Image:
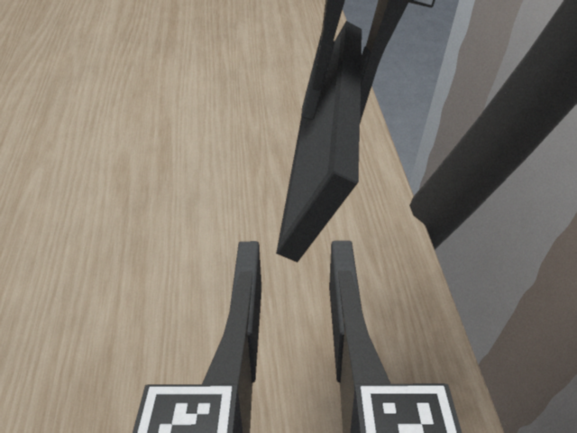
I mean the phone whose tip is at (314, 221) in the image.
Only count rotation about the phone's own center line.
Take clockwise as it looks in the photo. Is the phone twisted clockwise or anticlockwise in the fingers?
Clockwise
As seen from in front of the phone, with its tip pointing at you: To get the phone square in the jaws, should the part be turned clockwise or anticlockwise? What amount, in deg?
Anticlockwise, 13°
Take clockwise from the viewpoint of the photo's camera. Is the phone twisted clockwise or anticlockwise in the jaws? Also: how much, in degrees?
Clockwise, 13°
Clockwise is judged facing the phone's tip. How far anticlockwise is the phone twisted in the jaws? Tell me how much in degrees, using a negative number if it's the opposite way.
-13
